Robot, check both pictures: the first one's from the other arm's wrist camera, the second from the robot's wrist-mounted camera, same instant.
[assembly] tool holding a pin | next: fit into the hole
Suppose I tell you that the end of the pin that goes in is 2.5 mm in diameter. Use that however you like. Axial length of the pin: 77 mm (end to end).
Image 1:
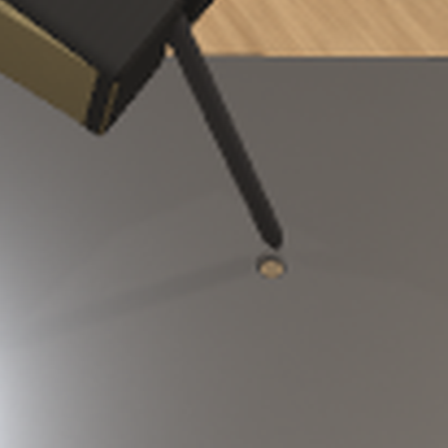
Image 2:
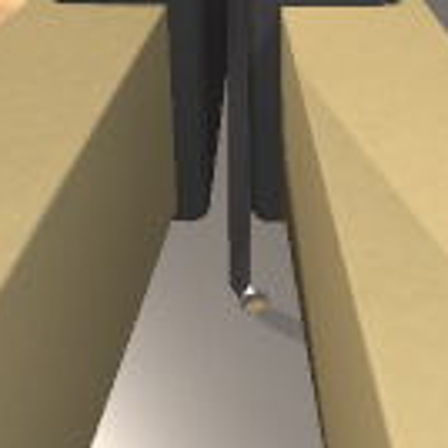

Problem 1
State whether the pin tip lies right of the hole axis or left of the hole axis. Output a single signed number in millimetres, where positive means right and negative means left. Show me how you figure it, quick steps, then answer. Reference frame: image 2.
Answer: Tip at x=239, y=296, hole at x=253, y=300
Gap along the axis ≈ 1.2 mm
Pushed straight in, it lands at x=240, y=301
Its miss has a component of 12.4 px left
Scale that way ≈ 8.14 px/mm
Offset = 12.4 / 8.14 = 1.5 mm
So: -1.5

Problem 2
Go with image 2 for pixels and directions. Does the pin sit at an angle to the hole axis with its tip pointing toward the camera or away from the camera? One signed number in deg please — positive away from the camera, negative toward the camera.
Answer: 9

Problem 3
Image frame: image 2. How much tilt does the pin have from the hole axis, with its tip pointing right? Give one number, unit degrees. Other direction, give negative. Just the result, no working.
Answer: -8

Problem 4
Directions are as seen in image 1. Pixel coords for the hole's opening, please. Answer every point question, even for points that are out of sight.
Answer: x=271, y=264

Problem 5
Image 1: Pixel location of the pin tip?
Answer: x=279, y=249

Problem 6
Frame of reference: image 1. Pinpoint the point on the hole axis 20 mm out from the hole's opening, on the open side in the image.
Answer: x=272, y=176

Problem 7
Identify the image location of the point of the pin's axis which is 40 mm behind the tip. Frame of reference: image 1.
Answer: x=201, y=82

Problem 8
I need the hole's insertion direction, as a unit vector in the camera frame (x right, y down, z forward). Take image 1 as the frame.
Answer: [-0.04, 0.54, 0.84]

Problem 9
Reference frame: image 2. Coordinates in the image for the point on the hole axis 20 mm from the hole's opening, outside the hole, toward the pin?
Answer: x=225, y=198

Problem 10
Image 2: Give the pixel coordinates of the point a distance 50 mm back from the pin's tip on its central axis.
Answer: x=240, y=31

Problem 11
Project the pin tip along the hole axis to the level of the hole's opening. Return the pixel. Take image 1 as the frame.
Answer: x=279, y=254
